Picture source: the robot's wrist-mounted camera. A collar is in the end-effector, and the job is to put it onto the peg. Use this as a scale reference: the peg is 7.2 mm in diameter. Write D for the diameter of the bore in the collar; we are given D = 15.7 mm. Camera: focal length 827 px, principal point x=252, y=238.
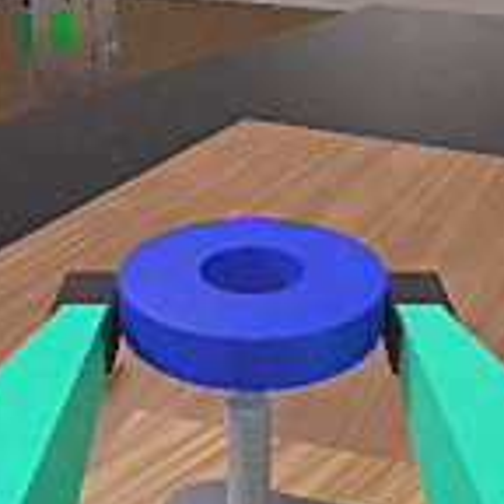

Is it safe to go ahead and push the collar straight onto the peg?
Yes. It's lined up and straight, so slide it straight on.
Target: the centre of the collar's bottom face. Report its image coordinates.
x=251, y=317
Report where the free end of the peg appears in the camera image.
x=248, y=398
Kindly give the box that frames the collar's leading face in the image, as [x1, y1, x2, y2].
[121, 261, 382, 392]
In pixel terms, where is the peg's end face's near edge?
x=248, y=410
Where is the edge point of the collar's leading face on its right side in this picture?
x=381, y=317
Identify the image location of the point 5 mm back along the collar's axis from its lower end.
x=252, y=288
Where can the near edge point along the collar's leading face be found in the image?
x=252, y=392
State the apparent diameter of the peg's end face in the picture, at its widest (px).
39
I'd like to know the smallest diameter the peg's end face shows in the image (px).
23
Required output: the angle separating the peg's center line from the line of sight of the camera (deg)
55
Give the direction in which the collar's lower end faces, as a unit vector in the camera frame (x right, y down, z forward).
[0.00, 0.91, 0.41]
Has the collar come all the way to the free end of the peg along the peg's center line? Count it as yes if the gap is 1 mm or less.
no
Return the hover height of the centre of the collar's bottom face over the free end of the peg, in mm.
14.3
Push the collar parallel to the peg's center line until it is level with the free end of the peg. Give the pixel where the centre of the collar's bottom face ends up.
x=251, y=395
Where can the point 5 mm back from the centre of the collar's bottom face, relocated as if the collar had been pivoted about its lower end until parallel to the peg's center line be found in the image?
x=252, y=288
